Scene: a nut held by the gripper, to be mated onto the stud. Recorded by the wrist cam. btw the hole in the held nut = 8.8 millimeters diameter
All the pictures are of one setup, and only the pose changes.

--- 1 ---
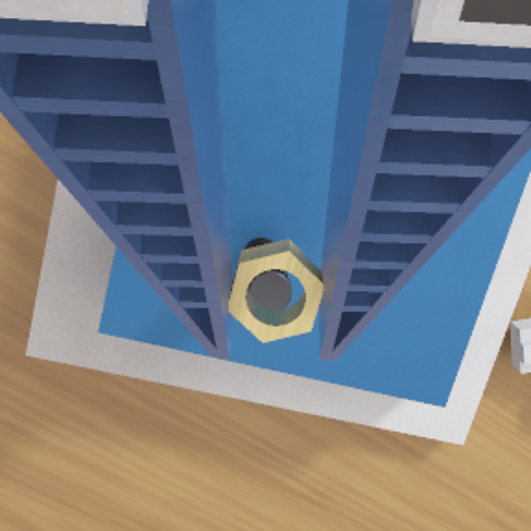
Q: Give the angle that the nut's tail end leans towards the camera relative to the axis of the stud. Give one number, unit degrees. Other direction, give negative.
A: -2
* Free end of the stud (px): (270, 293)

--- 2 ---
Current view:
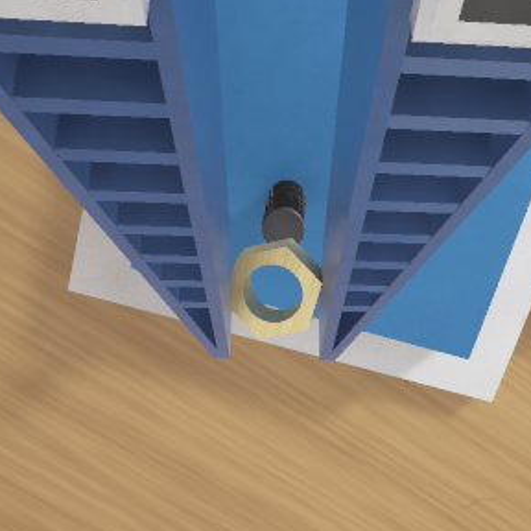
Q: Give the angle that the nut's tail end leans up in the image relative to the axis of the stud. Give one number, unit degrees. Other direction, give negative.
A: 4
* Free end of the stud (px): (283, 228)

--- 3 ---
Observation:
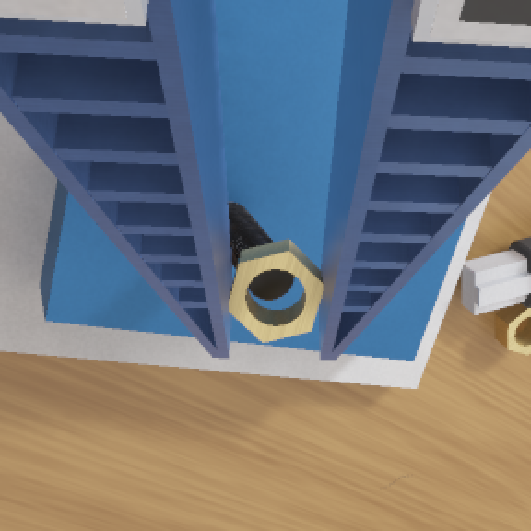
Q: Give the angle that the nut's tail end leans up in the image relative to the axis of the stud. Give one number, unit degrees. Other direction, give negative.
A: 6
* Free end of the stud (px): (272, 278)
